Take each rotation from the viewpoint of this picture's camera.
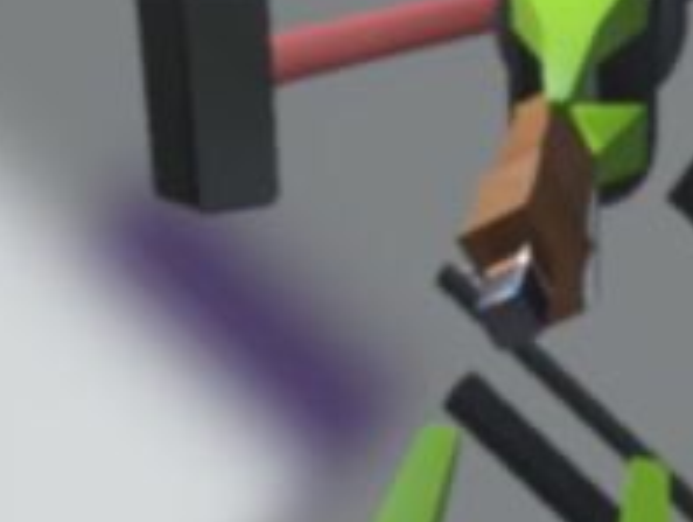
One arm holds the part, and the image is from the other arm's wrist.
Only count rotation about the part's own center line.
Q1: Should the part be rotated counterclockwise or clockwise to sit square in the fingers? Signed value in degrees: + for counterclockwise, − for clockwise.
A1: -27
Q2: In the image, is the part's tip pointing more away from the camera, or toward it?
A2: toward
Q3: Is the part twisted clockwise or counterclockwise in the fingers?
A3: counterclockwise
